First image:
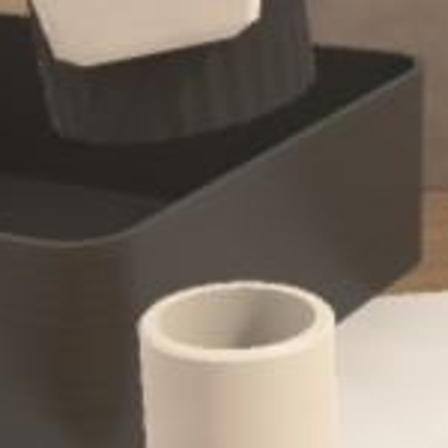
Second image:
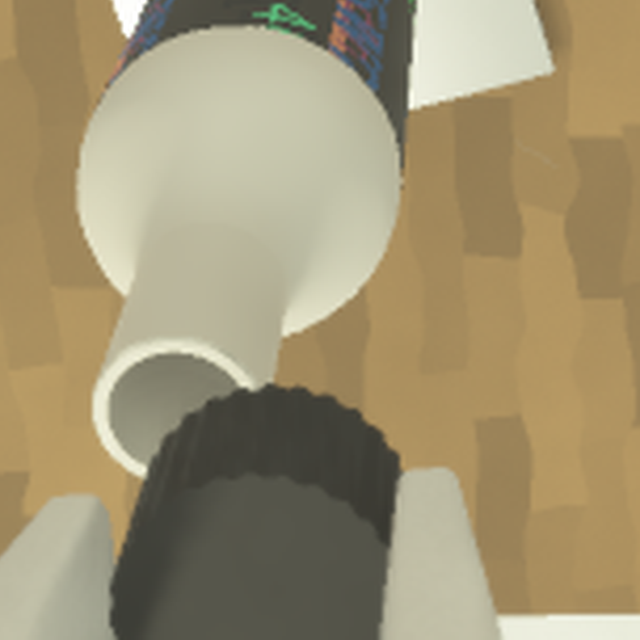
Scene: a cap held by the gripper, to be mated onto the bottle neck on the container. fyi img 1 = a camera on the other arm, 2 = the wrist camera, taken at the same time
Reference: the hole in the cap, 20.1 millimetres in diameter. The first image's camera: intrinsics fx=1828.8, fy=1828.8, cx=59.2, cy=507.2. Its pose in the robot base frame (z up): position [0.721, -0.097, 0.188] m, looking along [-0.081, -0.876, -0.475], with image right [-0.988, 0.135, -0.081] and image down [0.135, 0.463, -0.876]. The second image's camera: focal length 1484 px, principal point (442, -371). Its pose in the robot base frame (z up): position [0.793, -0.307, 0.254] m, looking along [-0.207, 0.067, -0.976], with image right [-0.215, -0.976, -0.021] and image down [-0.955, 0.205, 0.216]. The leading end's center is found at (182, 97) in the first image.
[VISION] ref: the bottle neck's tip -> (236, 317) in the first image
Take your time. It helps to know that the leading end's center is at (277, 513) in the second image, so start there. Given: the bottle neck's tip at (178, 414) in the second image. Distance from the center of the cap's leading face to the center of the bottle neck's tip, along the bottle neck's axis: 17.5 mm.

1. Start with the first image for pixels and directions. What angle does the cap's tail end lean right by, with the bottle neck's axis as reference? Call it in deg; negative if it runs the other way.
-7

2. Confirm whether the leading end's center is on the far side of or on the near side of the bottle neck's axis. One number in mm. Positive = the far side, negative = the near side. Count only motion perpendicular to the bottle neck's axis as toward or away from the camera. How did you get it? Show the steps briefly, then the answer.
The first image: leading end at (182, 97), bottle neck at (236, 317)
The second image: leading end at (277, 513), bottle neck at (178, 414)
Let g be the gap along the axis, d the offset away from the first image's camera, and s the offset to the right in the first image
s ≈ -4.2 mm
In the first image it looks 21.2 mm out along the axis: 0.92 g + 0.39 d + 0.01 s = 21.2
In the second image it looks 11.2 mm across the axis (right is positive): 0.96 d + 0.28 s = 11.2
Solving: g = 17.6 mm, d = 12.9 mm
Final answer: 12.9

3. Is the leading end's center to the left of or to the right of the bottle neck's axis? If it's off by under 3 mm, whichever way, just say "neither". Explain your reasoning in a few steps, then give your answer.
Leading end at (182, 97), bottle neck at (236, 317)
Gap along the axis ≈ 17.5 mm
Pushed straight on, it lands at (190, 269)
Its miss has a component of 43.2 px left
Scale that way ≈ 10.35 px/mm
Offset = 43.2 / 10.35 = 4.2 mm
Final answer: left
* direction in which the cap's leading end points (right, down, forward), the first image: [0.19, 0.87, 0.46]
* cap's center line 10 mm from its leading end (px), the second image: (262, 595)
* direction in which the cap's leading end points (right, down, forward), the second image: [0.02, -0.10, 0.99]
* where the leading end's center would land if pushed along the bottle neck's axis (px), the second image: (299, 379)

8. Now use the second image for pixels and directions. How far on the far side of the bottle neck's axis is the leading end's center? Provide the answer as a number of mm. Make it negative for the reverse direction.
-7.1
